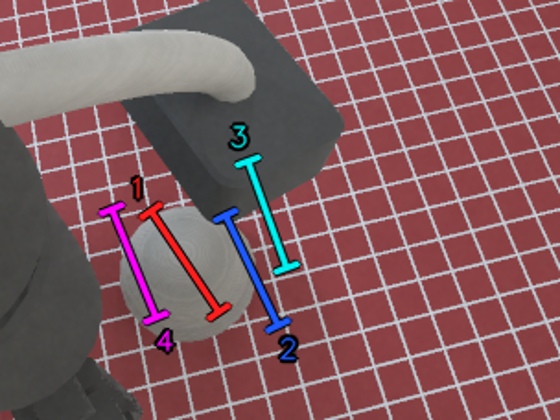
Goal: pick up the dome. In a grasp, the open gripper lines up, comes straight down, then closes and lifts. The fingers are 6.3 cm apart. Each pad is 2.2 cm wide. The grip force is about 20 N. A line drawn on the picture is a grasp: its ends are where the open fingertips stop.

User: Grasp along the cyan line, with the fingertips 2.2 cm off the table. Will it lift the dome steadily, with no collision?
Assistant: No.
